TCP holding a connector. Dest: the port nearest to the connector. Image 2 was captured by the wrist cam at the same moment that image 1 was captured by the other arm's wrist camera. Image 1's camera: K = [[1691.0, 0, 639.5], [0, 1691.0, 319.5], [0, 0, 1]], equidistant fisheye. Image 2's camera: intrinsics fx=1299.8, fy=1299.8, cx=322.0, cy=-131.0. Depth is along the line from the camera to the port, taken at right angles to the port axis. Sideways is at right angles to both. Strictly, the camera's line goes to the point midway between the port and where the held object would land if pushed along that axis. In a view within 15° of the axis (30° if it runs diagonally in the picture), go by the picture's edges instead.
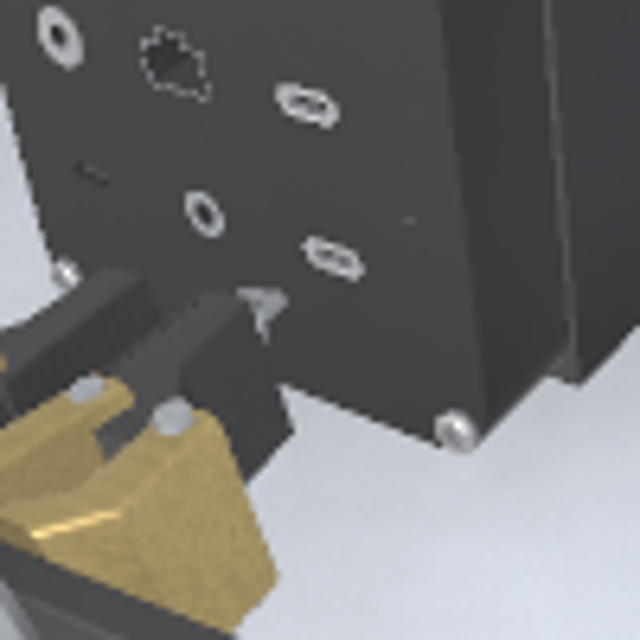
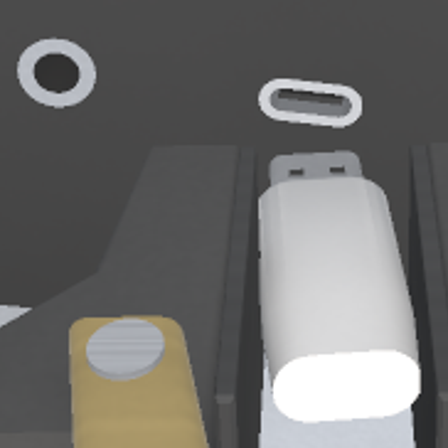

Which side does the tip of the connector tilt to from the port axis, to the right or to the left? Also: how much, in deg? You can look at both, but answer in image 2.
5° left
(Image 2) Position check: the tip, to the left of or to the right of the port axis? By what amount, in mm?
0.4 mm right
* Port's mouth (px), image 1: x=332, y=257
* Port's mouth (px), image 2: x=310, y=102
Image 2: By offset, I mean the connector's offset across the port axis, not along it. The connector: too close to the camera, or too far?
Too close
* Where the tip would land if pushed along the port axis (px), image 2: x=315, y=81
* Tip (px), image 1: x=264, y=296
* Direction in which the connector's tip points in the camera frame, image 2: [-0.09, -0.33, 0.94]
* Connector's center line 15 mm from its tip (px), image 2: x=329, y=264
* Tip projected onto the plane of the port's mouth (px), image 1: x=330, y=243
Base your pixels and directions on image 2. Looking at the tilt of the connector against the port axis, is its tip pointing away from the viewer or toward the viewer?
Away
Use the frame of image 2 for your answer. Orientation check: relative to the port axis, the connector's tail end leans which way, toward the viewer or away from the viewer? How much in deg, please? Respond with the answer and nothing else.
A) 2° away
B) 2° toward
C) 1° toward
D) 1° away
B
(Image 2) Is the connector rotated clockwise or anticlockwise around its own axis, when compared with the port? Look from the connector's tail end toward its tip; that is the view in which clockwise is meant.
Anticlockwise
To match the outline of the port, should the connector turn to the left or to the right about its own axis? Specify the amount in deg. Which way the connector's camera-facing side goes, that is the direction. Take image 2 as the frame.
8° right
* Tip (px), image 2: x=314, y=163
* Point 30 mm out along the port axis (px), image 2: x=307, y=297
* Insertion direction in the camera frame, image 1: [0.51, -0.53, 0.68]
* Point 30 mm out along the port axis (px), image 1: x=194, y=370
